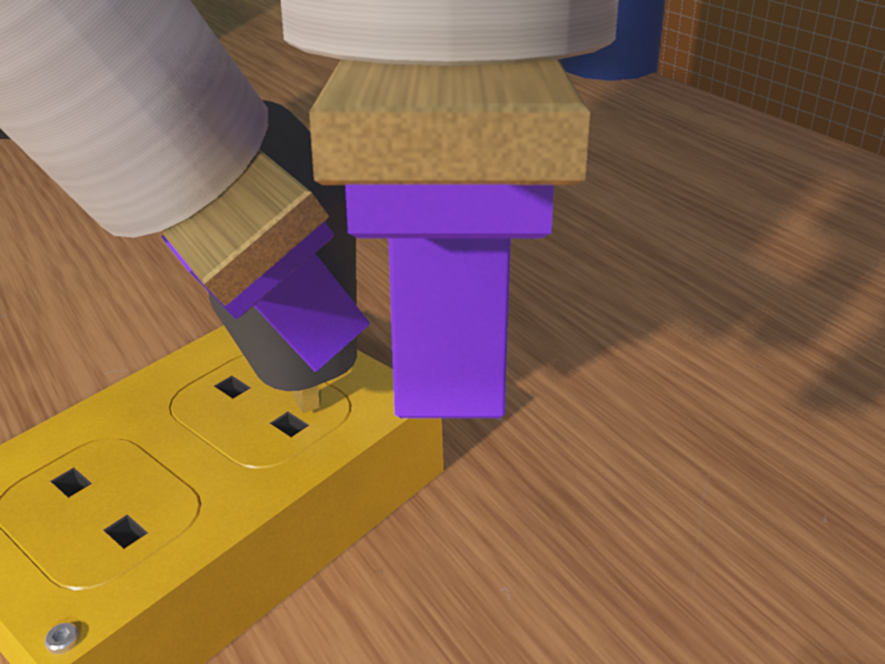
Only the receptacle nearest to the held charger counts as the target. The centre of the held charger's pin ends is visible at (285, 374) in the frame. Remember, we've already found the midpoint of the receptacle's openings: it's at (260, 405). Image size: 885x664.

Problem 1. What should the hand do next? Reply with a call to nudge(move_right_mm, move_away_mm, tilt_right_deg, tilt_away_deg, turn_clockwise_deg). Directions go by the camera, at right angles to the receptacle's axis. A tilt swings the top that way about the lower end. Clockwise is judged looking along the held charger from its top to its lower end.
nudge(-7.4, -5.3, -3, 9, -15)
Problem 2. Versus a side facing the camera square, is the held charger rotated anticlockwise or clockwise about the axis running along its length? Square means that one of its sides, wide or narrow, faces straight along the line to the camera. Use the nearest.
anticlockwise
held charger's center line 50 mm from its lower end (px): (271, 206)
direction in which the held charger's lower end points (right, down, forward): [-0.06, 0.73, 0.68]
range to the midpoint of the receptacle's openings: 22.0 cm
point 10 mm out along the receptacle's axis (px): (253, 372)
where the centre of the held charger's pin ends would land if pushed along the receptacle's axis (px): (287, 386)
